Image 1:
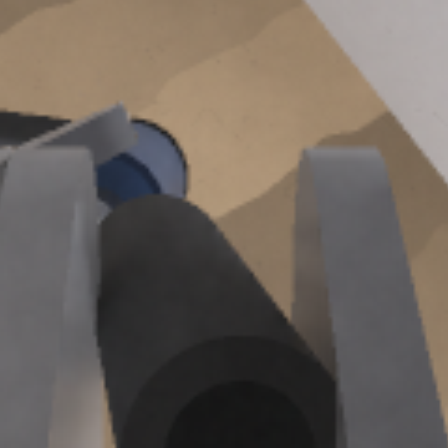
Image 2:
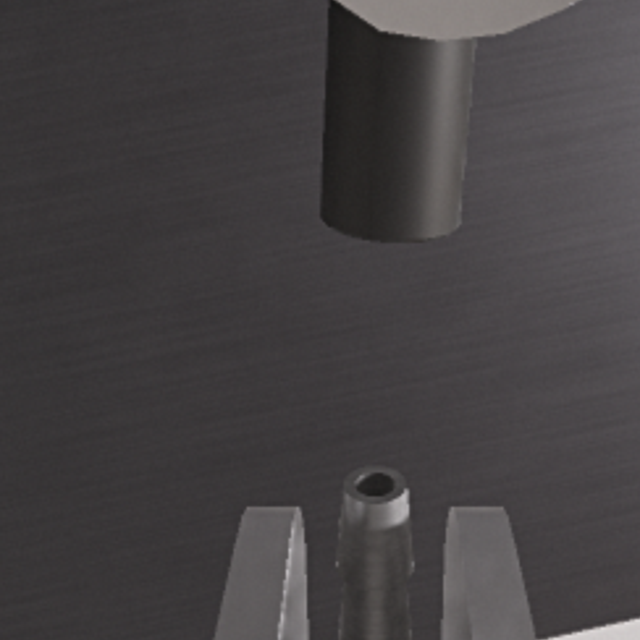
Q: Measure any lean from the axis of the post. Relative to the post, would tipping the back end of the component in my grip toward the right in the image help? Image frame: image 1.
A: No
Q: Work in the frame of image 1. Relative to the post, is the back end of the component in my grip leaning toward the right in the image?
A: Yes
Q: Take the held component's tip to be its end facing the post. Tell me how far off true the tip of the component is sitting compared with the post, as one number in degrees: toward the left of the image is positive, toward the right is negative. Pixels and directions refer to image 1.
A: 8°
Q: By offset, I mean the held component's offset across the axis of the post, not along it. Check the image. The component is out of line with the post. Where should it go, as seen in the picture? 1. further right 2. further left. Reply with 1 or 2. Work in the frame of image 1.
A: 2
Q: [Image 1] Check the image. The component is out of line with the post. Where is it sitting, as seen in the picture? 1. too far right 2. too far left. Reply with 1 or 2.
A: 1
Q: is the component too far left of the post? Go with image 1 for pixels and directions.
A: no
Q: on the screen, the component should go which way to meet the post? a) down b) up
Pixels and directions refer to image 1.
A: a
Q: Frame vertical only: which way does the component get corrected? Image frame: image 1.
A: Toward the bottom
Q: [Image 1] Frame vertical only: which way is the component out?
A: Toward the top
